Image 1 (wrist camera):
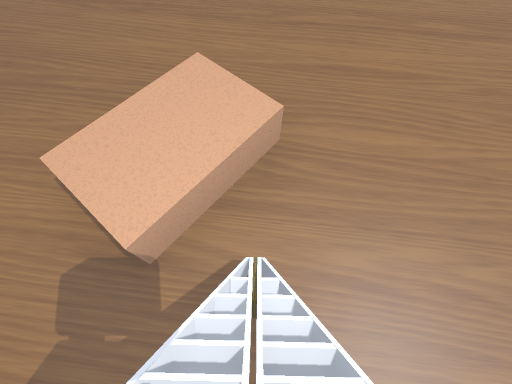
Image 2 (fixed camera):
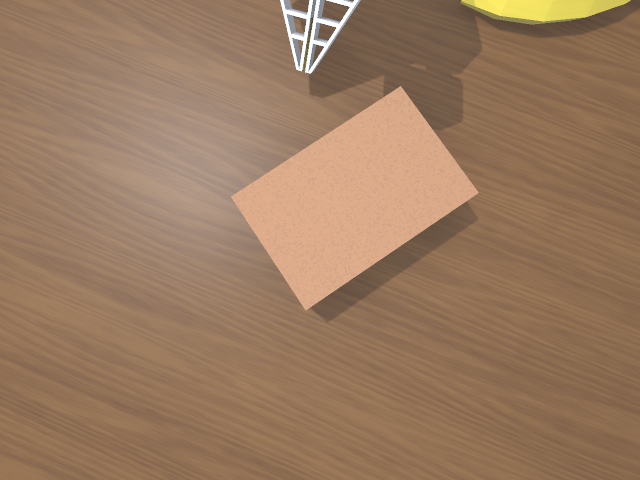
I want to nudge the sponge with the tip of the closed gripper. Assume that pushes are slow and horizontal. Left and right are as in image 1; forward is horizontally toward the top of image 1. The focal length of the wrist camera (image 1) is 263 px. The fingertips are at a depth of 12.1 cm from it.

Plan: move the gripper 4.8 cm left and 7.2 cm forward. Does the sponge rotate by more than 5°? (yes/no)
no

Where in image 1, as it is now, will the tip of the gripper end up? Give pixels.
[173, 139]

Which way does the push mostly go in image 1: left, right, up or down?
up

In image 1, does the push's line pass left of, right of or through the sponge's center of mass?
Through it
